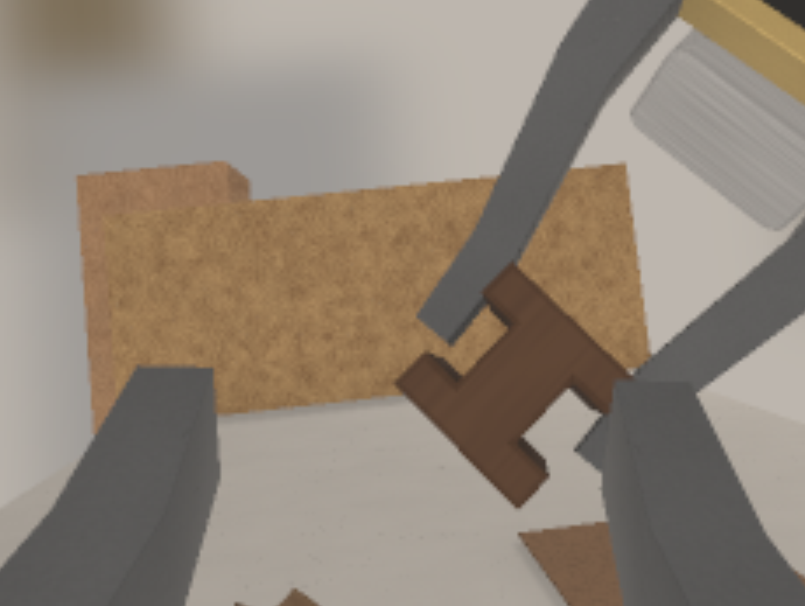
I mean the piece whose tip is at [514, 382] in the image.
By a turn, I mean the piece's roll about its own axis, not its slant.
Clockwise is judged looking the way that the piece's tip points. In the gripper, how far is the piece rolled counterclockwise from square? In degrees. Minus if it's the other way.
5

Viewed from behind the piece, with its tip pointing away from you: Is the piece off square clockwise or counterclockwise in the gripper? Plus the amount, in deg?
counterclockwise, 5°
